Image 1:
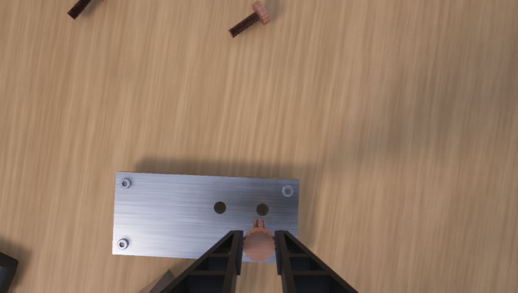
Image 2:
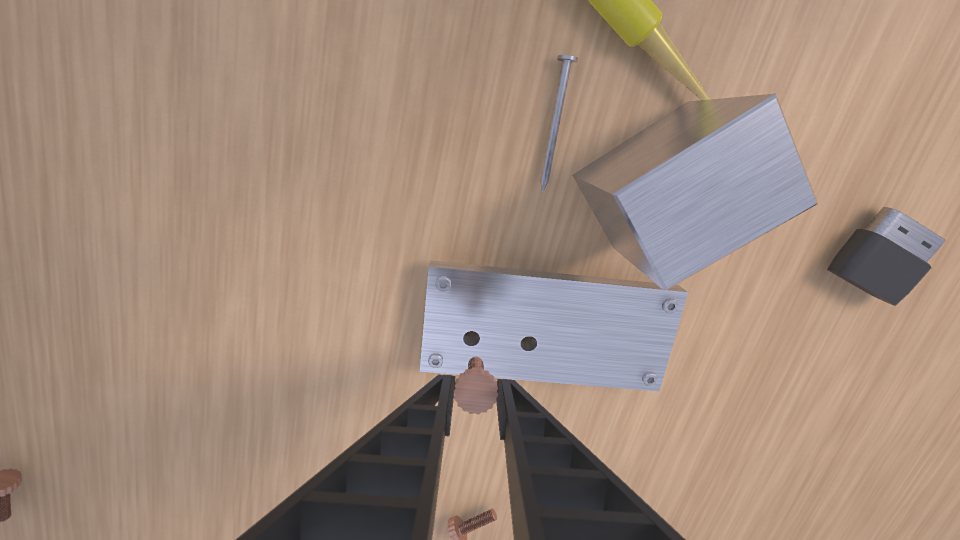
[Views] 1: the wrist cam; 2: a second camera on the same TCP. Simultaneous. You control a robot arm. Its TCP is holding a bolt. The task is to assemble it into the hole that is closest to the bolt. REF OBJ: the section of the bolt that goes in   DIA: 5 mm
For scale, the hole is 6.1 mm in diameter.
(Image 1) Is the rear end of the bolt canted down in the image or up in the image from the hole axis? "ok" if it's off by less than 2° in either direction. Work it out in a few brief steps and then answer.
Tip at x=259, y=223
20 mm back along its center line: x=259, y=245
If it were straight, that would be at x=256, y=236
The difference has a component of 9.0 px down in the image
At about 2.76 px/mm, that's 9.0 / 2.76 = 3.3 mm
Its rear end leans asin(3.3 / 20) = 9° that way, so its tip points up in the image
Final answer: Down

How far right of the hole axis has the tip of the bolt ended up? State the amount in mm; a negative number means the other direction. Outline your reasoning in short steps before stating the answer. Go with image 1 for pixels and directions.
Tip at x=259, y=223, hole at x=262, y=209
Gap along the axis ≈ 20.3 mm
Pushed straight in, it lands at x=260, y=214
Its miss has a component of 1.7 px left
Scale that way ≈ 2.04 px/mm
Offset = 1.7 / 2.04 = 0.8 mm
Final answer: -0.8

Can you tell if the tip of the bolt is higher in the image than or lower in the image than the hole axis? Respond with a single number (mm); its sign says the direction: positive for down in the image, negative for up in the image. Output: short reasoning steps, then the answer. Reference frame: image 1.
Tip at x=259, y=223, hole at x=262, y=209
Gap along the axis ≈ 20.3 mm
Pushed straight in, it lands at x=260, y=214
Its miss has a component of 4.4 px down in the image
Scale that way ≈ 2.04 px/mm
Offset = 4.4 / 2.04 = 2.2 mm
Final answer: 2.2

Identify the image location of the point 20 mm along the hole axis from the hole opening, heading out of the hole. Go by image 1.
x=260, y=218

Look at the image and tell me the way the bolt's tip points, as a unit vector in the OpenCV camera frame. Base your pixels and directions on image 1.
[0.00, -0.15, 0.99]

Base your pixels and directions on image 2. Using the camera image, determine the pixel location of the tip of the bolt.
x=475, y=363

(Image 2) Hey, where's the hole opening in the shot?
x=471, y=338

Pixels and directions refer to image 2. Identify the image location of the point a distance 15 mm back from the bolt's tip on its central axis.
x=475, y=384

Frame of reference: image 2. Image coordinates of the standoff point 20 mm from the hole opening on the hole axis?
x=472, y=369

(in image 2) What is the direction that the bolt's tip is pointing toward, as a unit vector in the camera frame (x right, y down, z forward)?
[0.00, -0.15, 0.99]

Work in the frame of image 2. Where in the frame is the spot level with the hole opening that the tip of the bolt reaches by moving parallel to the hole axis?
x=474, y=333

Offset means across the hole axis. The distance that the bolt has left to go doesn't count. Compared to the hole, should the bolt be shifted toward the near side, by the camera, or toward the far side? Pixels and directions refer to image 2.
Toward the far side, 2.1 mm.

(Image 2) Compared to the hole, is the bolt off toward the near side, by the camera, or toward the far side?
Toward the near side, 2.1 mm.
